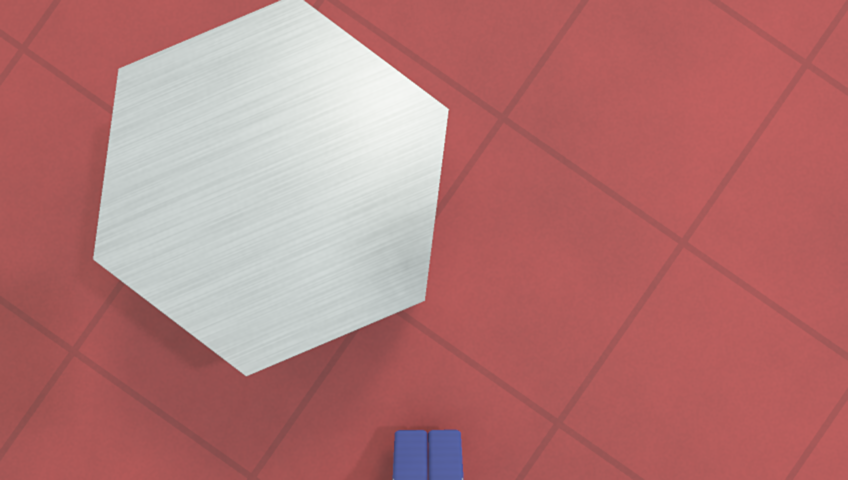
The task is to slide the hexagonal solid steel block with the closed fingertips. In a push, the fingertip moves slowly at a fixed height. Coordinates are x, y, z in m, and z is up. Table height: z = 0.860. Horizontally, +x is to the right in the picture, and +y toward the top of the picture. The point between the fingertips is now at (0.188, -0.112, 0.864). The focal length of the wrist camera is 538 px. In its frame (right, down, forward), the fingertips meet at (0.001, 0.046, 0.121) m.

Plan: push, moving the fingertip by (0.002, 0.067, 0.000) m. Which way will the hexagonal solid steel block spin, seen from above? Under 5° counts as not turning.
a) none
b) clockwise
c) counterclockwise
c

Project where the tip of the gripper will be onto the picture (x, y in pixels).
(436, 147)

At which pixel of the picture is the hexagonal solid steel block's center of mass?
(295, 194)

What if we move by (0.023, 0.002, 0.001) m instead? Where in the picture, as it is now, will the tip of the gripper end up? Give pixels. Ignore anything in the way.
(532, 436)

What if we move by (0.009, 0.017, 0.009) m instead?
(471, 378)
